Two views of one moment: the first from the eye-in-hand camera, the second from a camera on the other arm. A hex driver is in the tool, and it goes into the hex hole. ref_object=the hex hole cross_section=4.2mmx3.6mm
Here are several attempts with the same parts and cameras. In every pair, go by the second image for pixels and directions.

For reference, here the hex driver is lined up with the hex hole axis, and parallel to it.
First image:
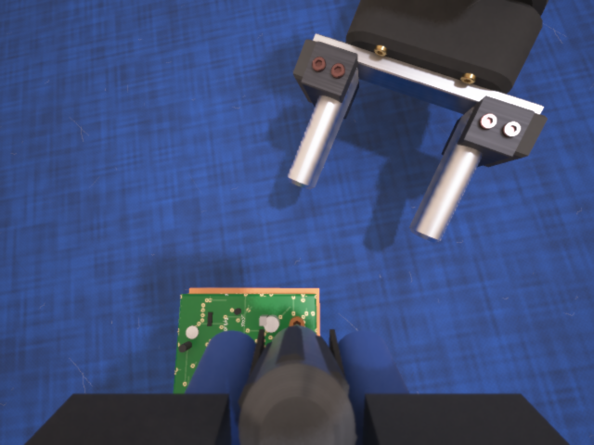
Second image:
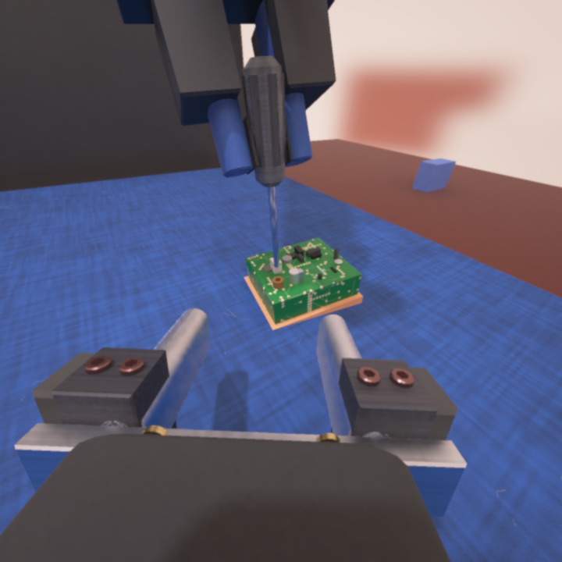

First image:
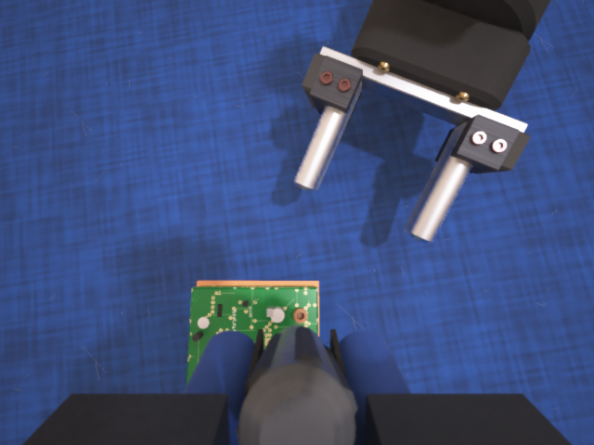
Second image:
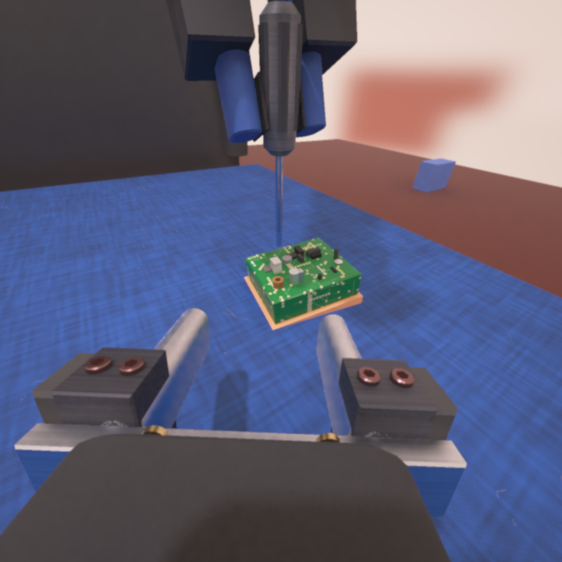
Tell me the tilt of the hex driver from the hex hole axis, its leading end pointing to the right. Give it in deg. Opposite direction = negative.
-3
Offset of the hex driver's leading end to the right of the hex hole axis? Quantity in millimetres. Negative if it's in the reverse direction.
2.1
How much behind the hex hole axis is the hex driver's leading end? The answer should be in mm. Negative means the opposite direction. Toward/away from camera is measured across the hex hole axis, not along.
2.6
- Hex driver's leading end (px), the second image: (278, 245)

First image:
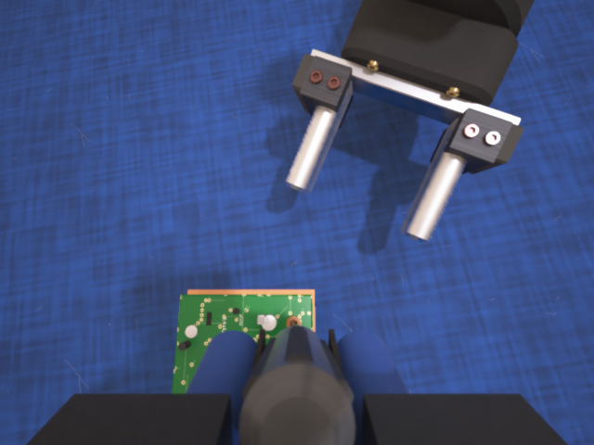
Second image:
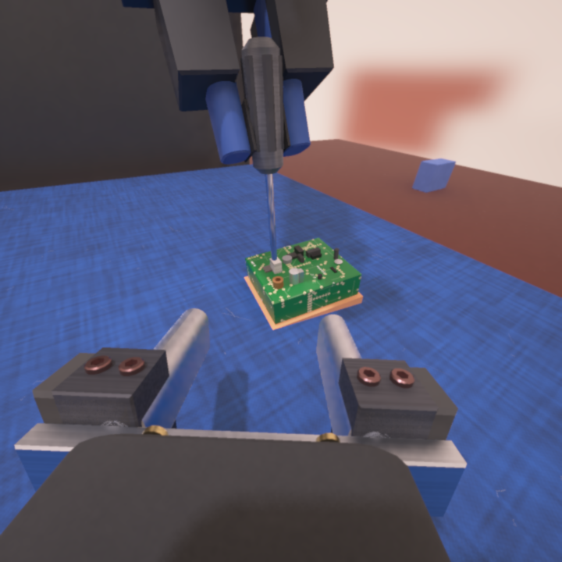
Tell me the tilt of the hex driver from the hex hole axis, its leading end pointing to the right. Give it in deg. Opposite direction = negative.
-1
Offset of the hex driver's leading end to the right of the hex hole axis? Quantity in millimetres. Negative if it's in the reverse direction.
-1.3
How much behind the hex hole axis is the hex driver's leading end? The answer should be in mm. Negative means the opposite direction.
0.1
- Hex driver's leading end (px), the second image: (274, 259)

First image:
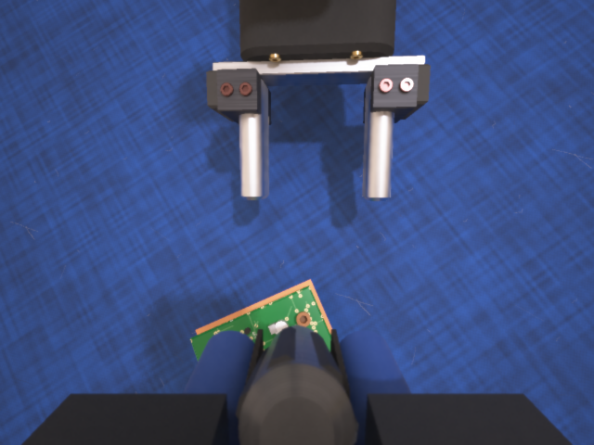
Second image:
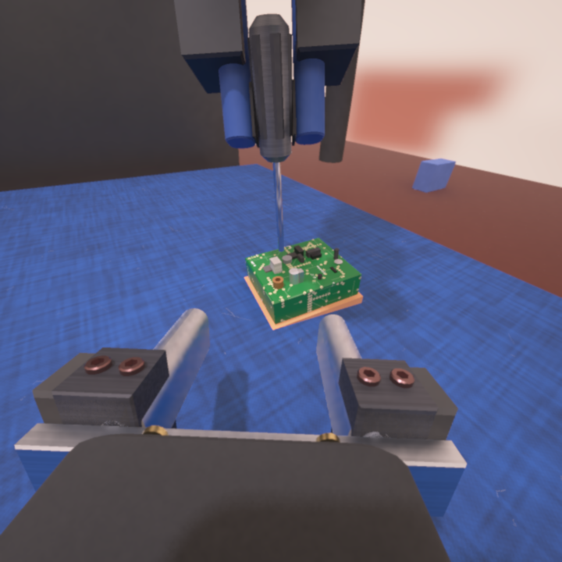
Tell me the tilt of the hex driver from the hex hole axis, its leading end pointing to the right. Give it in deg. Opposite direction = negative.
0
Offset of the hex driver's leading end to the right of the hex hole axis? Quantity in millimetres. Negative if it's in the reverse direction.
3.3
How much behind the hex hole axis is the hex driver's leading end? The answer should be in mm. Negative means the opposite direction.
1.3
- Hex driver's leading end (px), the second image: (281, 250)

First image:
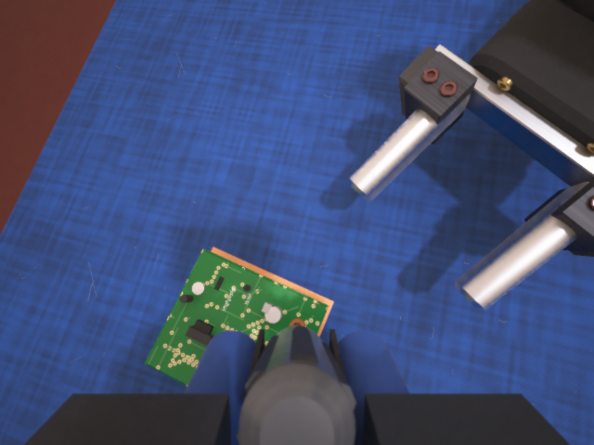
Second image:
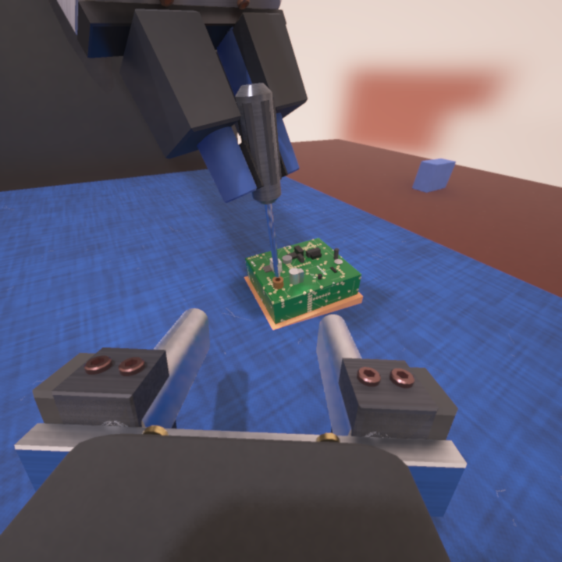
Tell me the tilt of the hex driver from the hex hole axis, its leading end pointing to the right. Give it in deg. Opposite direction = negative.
3
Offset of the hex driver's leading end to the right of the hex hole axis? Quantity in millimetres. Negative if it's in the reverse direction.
-0.1
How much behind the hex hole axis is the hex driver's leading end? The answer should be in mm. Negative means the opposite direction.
0.0
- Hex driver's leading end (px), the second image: (277, 276)
